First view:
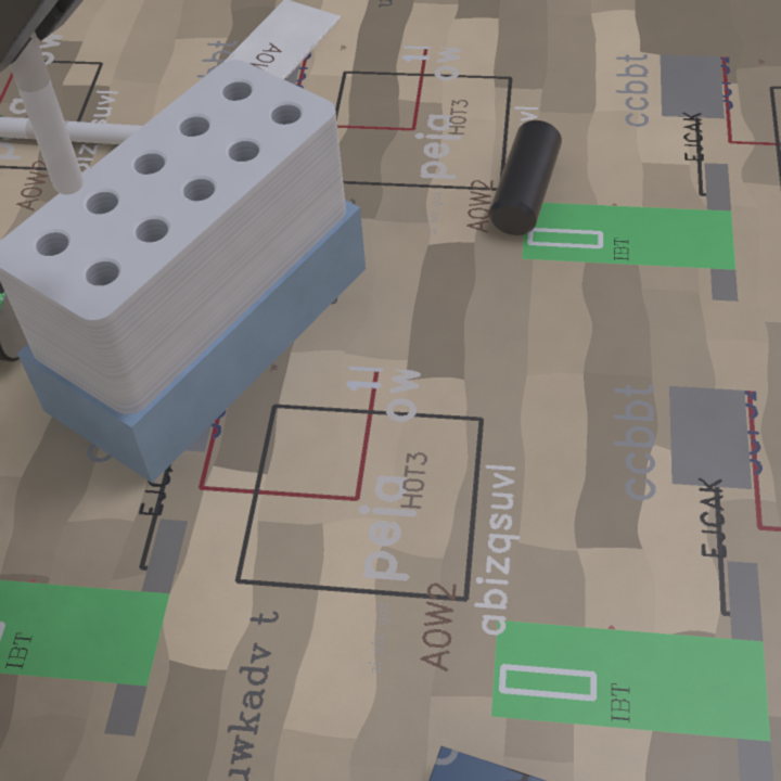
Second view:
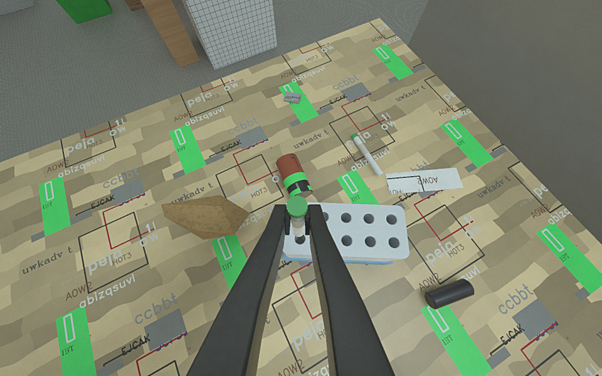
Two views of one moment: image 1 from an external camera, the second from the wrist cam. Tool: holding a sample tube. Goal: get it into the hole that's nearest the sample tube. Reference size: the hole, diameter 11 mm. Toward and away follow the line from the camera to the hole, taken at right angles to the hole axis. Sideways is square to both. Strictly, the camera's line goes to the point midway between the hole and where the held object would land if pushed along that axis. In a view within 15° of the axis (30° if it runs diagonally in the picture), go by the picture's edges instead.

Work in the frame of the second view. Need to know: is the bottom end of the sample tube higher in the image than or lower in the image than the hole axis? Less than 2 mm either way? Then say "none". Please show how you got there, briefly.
Tip at (298, 231), hole at (299, 238)
Gap along the axis ≈ 38.7 mm
Pushed straight in, it lands at (299, 238)
Its miss has a component of 0.0 px down in the image
Scale that way ≈ 1.01 px/mm
Offset = 0.0 / 1.01 = 0.0 mm
=> none
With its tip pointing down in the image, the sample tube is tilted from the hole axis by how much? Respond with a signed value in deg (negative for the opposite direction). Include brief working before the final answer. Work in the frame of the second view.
Tip at (298, 231)
50 mm back along its center line: (297, 217)
If it were straight, that would be at (297, 217)
The difference has a component of 0.0 px down in the image
At about 1.54 px/mm, that's 0.0 / 1.54 = 0.0 mm
Its top leans asin(0.0 / 50) = 0° that way
=> 0
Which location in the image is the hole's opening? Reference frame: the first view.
(101, 271)
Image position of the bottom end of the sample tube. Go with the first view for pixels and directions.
(69, 185)
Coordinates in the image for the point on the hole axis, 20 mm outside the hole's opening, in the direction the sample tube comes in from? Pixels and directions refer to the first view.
(86, 227)
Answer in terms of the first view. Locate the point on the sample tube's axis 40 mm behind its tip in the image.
(31, 76)
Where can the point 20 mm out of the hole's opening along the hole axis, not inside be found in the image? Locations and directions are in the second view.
(299, 235)
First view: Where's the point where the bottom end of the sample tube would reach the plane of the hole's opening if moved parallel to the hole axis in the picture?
(100, 273)
